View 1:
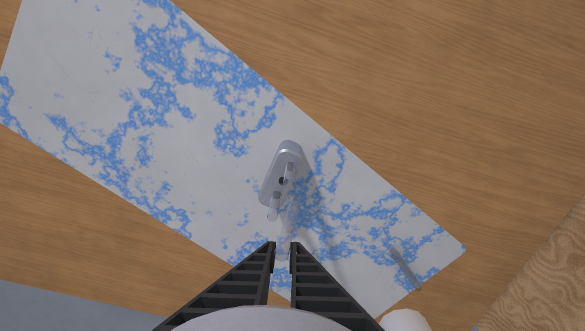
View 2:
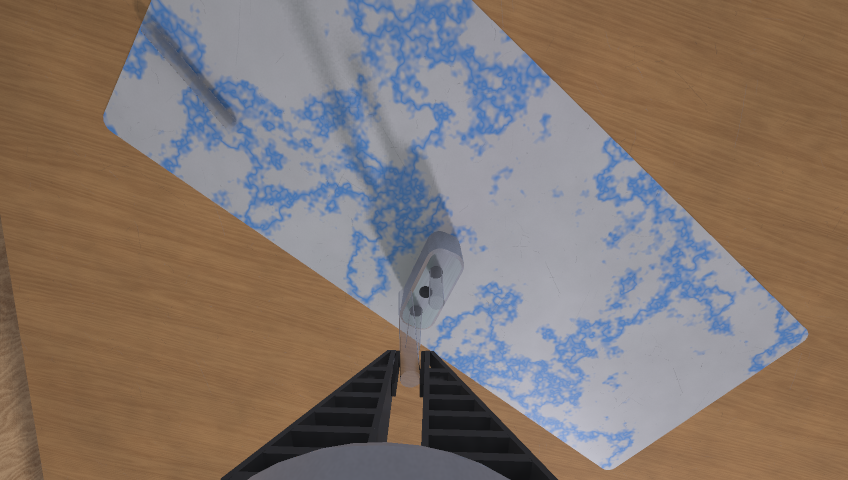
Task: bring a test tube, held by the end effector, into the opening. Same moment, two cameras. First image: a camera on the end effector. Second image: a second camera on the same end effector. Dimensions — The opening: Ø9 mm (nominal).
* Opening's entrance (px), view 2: (425, 292)
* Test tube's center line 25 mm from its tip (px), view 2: (406, 317)
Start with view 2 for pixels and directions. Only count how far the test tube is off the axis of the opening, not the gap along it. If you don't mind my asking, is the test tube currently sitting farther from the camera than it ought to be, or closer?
closer
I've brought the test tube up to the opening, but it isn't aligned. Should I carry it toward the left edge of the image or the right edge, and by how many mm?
The right edge, 12.6 mm
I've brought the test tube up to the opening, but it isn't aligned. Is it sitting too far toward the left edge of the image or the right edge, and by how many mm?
The left edge, 12.6 mm
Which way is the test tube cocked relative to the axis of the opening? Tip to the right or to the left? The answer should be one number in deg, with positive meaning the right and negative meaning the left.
-6
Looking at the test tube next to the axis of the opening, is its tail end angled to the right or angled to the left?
Right
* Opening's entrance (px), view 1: (283, 181)
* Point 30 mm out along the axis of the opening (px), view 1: (280, 196)
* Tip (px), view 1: (295, 199)
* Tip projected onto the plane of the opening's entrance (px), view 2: (407, 279)
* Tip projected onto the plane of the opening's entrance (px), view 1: (296, 190)
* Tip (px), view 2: (405, 293)
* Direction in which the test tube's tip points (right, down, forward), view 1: [0.14, -0.33, 0.93]
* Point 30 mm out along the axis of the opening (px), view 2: (424, 317)
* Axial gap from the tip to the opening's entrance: 18.4 mm
